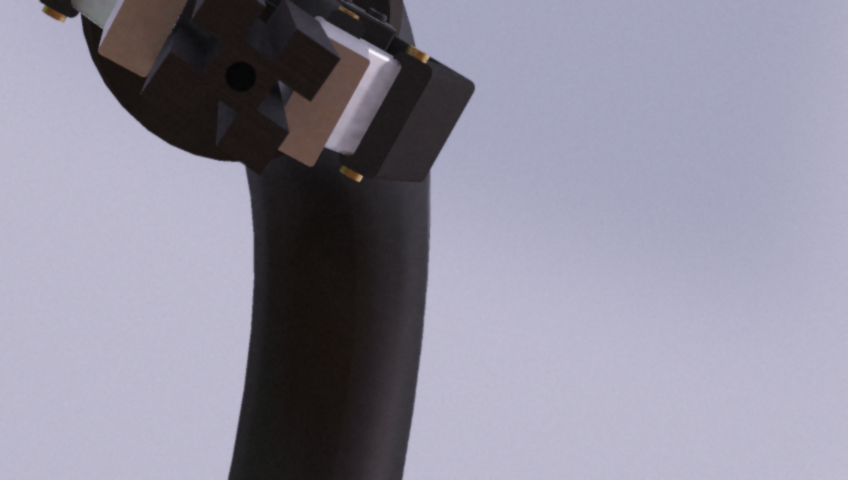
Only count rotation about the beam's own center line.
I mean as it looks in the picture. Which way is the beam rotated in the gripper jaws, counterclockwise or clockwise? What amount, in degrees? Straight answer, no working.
clockwise, 6.0°
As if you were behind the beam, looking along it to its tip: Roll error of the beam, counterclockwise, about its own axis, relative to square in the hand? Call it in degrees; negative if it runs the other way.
6.0
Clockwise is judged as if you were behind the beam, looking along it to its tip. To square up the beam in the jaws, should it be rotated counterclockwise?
no
